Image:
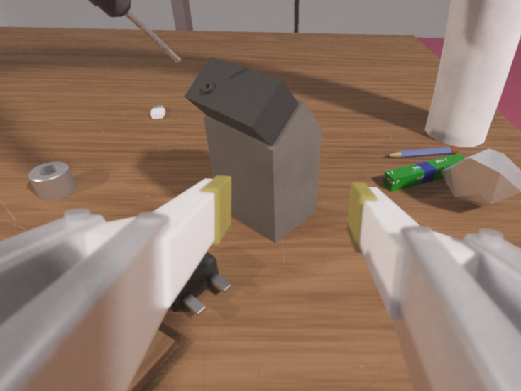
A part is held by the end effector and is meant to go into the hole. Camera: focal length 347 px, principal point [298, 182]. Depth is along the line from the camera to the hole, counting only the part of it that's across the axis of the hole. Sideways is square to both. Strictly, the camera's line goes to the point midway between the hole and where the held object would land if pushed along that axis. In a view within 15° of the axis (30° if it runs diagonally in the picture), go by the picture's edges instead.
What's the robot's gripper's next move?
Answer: It's lined up and straight, so slide it straight in.
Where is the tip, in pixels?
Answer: [178, 60]
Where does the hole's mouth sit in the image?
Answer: [206, 86]
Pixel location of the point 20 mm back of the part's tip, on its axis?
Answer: [154, 38]
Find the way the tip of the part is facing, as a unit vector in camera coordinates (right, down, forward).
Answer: [0.39, 0.34, 0.85]
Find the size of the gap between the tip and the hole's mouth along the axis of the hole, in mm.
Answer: 27.3
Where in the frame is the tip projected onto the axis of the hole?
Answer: [179, 60]
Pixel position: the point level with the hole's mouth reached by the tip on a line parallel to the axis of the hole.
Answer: [206, 86]
